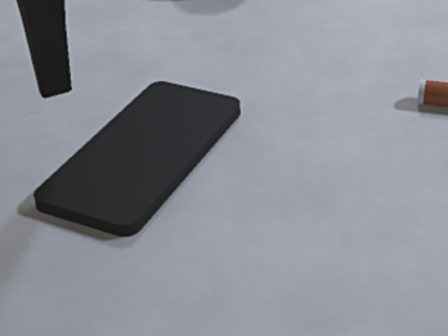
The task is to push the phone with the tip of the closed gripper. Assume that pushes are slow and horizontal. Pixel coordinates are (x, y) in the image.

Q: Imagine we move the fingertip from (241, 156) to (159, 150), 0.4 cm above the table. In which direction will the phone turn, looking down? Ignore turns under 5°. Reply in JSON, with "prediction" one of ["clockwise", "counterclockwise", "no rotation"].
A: {"prediction": "no rotation"}
